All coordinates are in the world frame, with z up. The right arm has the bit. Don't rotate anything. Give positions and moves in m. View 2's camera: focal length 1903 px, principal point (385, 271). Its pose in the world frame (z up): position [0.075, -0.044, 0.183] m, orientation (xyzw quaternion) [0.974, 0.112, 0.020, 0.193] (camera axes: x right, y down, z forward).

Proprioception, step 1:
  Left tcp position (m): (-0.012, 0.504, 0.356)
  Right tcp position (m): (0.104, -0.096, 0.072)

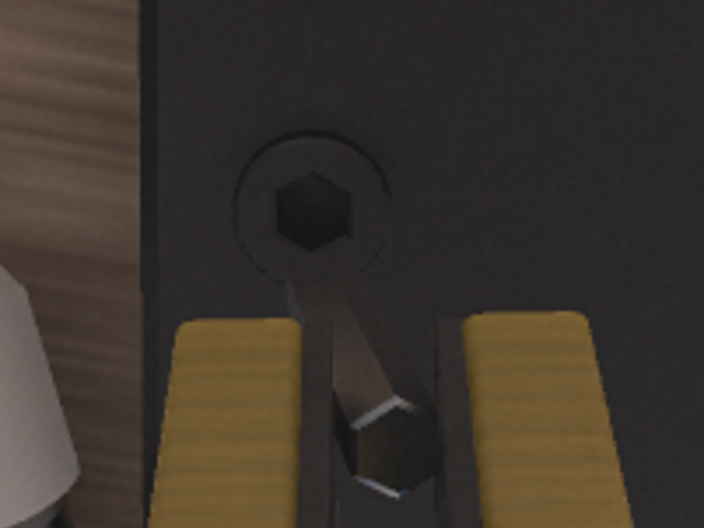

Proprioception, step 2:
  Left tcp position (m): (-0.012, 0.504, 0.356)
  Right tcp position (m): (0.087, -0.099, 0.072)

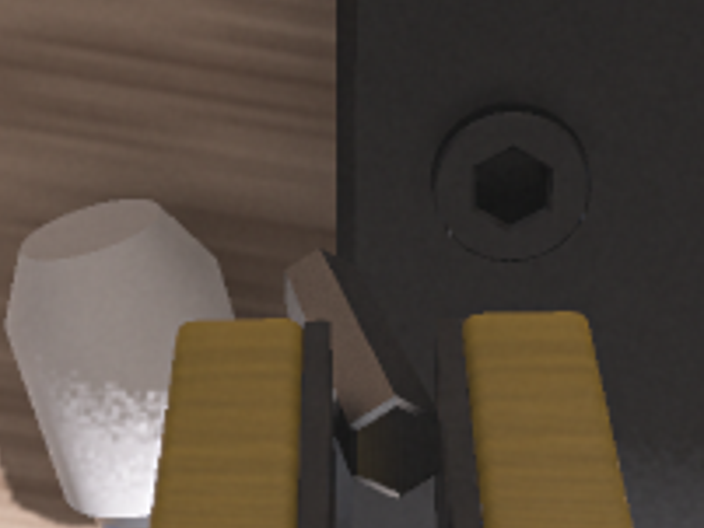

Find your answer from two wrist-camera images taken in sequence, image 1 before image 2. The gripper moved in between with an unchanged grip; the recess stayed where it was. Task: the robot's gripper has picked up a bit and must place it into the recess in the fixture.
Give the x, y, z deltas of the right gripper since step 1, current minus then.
(-0.017, -0.003, 0.000)
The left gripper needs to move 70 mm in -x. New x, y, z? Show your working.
Now at (-0.012, 0.504, 0.356)
Move by (-0.070, 0.000, 0.000)
x: -0.012 - 0.070 = -0.082
y: 0.504 + 0.000 = 0.504
z: 0.356 + 0.000 = 0.356
So: (-0.082, 0.504, 0.356)
